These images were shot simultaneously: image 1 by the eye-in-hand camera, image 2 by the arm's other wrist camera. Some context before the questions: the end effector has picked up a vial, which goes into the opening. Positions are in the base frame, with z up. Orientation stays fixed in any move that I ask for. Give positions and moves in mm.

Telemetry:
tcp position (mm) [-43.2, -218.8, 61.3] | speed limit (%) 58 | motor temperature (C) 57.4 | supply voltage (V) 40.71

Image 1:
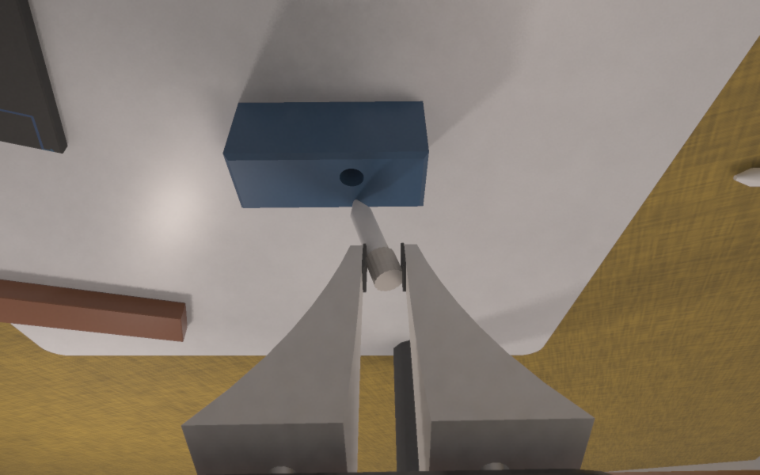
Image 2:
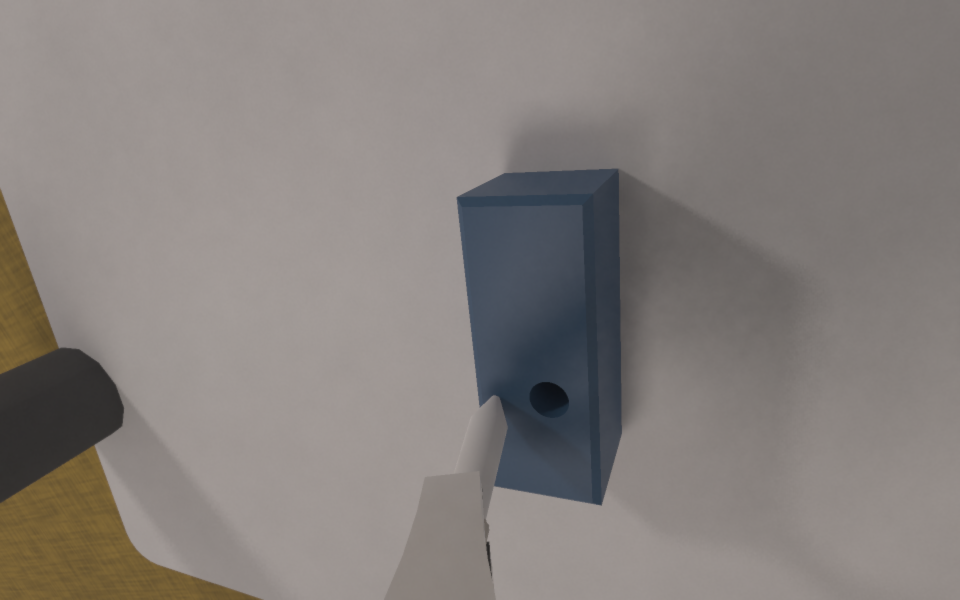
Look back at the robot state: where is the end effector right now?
[-43.2, -218.8, 61.3]
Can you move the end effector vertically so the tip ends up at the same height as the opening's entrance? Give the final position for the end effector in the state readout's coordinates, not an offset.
[-43.2, -218.8, 60.8]
